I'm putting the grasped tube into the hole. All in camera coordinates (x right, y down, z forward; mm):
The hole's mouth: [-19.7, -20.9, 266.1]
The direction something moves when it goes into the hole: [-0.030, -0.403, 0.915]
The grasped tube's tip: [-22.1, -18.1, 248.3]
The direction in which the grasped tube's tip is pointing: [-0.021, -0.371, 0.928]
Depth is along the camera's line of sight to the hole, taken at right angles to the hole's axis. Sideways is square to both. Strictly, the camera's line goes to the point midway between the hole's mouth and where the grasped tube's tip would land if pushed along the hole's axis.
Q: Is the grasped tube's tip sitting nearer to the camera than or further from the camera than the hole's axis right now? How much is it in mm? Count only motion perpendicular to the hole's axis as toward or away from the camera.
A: Nearer, 4.1 mm
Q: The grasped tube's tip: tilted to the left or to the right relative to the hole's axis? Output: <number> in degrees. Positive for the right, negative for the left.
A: 1
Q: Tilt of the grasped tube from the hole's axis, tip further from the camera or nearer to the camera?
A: Further
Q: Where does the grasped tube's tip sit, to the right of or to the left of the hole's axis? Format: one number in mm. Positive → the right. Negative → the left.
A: -3.6
